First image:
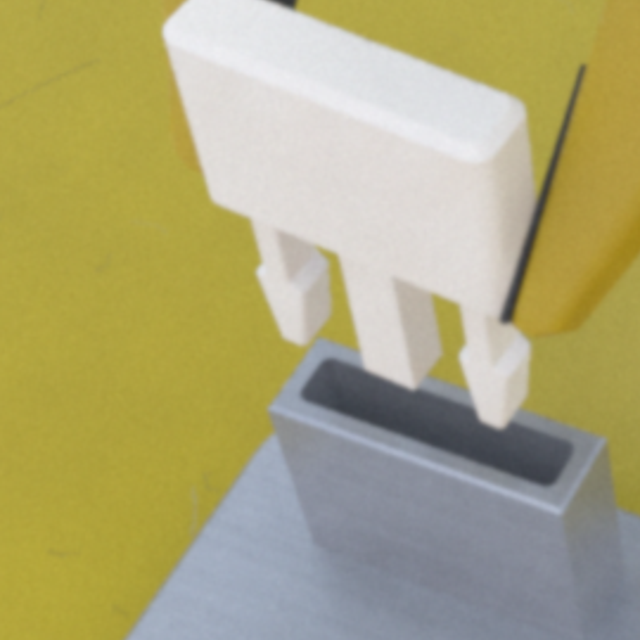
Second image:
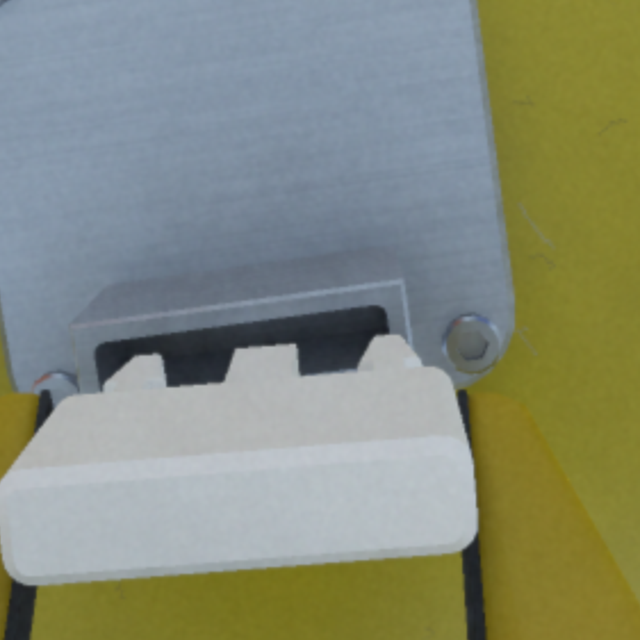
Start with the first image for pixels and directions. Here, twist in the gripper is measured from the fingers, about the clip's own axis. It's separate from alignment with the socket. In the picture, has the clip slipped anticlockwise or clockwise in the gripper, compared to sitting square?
anticlockwise
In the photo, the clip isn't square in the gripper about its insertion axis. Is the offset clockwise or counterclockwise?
Counterclockwise
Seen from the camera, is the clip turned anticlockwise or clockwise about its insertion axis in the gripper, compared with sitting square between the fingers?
Anticlockwise
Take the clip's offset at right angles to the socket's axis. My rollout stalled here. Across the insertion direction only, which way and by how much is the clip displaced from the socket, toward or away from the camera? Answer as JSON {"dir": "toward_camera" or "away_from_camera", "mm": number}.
{"dir": "away_from_camera", "mm": 2.2}
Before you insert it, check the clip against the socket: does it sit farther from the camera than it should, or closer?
Farther
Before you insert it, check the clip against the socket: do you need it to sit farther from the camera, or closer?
Closer
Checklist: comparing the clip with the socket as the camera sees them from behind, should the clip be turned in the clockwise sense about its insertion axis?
No
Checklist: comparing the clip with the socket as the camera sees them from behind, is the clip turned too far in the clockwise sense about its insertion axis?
Yes
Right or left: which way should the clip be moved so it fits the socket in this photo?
right
